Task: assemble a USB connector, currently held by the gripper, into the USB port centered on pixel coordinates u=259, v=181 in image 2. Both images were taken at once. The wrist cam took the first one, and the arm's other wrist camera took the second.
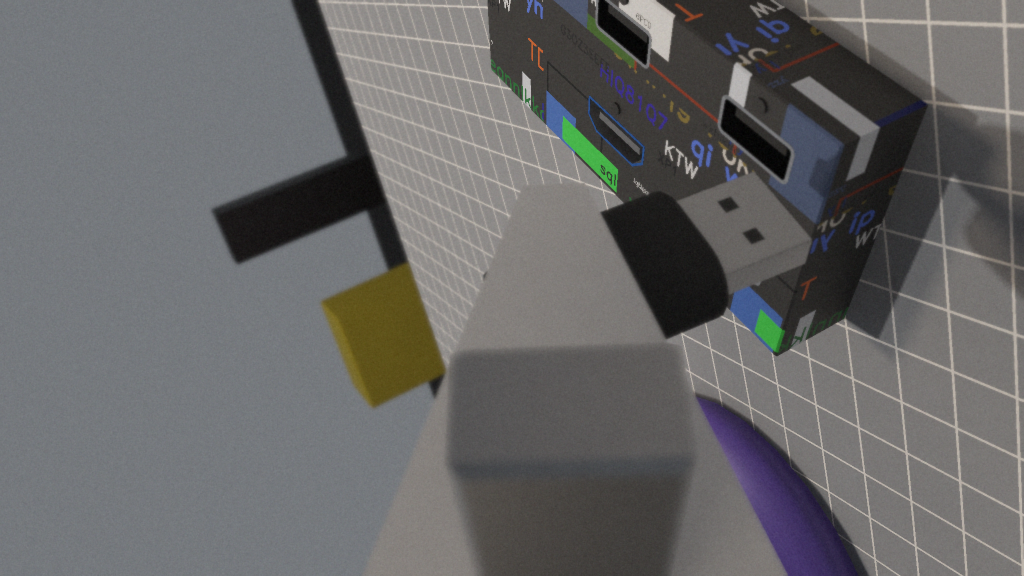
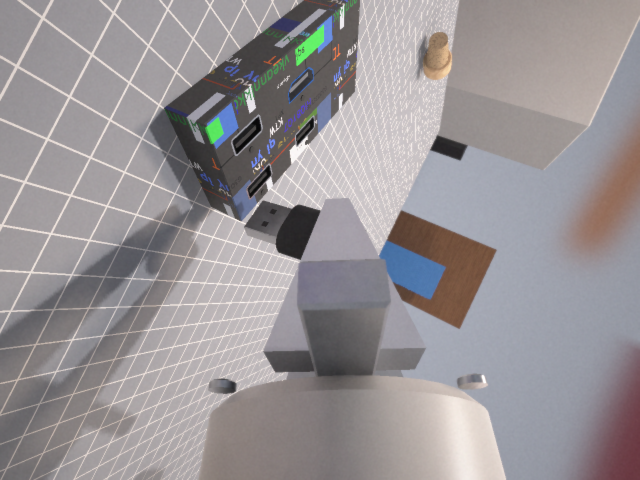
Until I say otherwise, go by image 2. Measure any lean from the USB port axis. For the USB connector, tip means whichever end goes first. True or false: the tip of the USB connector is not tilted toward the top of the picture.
True
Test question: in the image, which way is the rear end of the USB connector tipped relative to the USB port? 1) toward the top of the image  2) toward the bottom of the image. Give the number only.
1
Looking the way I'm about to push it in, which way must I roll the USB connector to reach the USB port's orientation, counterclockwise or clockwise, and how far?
Counterclockwise, 2°.
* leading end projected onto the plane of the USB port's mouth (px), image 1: (826, 193)
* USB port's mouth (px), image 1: (754, 138)
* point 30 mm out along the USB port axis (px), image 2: (336, 215)
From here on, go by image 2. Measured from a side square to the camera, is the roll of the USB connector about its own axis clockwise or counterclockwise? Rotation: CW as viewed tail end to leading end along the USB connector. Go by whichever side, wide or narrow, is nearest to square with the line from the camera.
clockwise
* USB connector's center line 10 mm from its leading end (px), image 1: (705, 245)
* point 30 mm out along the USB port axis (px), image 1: (557, 228)
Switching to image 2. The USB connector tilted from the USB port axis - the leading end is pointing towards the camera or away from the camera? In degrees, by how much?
towards, 1°
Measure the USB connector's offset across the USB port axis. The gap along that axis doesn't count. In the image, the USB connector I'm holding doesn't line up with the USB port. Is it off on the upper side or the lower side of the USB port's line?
lower
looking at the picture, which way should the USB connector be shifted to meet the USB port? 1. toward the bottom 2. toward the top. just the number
2
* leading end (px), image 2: (254, 217)
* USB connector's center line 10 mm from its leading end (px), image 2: (282, 226)
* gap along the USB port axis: 7 mm
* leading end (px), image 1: (780, 216)
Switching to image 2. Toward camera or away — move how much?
6 mm away from the camera.
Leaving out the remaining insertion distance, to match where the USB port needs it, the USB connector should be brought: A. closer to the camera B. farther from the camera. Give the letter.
B
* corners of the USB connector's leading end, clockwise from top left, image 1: (754, 169), (814, 239), (806, 264), (749, 195)
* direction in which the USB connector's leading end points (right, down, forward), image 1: [0.91, -0.35, 0.20]
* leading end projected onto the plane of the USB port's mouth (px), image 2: (236, 208)
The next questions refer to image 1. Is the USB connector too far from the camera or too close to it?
Too close to the camera, by 8 mm.
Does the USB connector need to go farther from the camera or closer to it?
Farther from the camera, by 8 mm.
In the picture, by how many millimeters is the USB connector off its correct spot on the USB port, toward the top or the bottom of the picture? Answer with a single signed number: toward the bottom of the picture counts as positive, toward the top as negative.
+10 mm
